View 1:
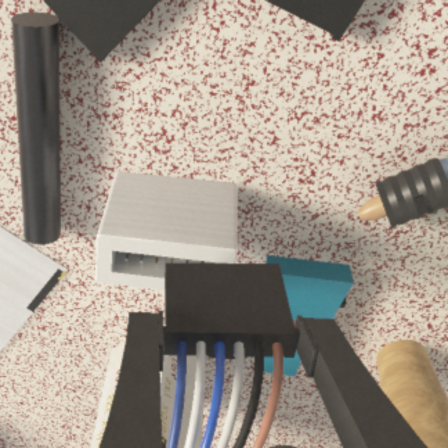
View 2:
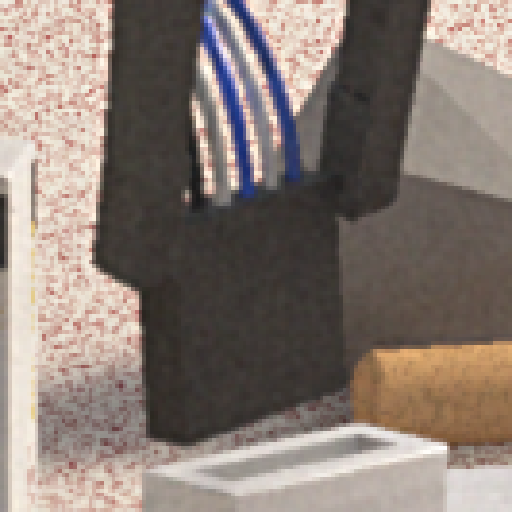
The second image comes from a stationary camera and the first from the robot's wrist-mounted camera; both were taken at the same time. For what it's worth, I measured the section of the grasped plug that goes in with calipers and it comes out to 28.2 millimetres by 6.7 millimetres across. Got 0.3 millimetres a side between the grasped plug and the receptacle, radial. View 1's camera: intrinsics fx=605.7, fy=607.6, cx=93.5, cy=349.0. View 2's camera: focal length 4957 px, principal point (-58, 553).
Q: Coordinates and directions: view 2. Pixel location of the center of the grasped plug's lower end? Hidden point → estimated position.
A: (247, 415)
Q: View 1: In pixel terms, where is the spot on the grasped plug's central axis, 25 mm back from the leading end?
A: (228, 340)
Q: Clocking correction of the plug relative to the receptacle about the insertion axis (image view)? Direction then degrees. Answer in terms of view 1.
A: CW 4.1 deg
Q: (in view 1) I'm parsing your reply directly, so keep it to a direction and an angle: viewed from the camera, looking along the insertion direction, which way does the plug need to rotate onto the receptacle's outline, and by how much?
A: clockwise 4.1°
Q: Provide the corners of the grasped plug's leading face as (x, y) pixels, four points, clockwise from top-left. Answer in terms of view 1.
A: (165, 262), (279, 262), (274, 284), (164, 283)
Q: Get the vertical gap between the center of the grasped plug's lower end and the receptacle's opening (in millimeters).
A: 8.8 mm
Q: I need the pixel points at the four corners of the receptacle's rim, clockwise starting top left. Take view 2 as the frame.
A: (190, 470), (358, 434), (400, 444), (231, 481)
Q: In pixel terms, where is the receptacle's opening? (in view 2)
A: (296, 457)
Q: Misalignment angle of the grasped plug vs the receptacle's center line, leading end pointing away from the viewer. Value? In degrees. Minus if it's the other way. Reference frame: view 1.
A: -0.4
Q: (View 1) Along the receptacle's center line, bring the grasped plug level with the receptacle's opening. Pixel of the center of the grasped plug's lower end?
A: (221, 253)
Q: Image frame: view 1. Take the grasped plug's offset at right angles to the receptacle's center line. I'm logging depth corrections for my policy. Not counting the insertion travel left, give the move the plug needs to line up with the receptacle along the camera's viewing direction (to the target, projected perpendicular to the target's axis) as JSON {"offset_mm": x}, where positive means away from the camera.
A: {"offset_mm": 5.7}
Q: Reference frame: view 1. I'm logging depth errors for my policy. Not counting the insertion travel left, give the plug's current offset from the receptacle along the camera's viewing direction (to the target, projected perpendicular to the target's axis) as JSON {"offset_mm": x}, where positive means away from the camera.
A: {"offset_mm": -5.7}
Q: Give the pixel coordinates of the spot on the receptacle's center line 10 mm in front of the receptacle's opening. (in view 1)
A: (160, 289)
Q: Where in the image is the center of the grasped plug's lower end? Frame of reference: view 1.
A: (220, 273)
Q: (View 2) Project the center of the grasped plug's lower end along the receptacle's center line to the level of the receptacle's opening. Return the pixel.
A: (247, 486)
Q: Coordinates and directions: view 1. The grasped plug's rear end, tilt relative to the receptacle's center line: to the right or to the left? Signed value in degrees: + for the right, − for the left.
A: 5.1
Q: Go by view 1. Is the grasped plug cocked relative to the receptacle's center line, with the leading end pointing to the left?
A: yes
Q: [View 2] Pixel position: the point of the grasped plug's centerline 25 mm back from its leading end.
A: (236, 211)
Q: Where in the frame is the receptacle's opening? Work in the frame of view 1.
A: (163, 267)
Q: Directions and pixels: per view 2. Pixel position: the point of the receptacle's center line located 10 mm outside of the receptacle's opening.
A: (297, 377)
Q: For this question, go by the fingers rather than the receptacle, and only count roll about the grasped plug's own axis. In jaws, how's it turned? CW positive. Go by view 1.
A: -1.7°
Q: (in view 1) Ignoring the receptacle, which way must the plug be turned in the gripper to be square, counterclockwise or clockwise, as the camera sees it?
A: It must be turned clockwise in the gripper.
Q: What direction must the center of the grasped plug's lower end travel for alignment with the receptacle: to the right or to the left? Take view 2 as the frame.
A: right
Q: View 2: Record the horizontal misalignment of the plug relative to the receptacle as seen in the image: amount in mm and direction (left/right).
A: 6.0 mm left
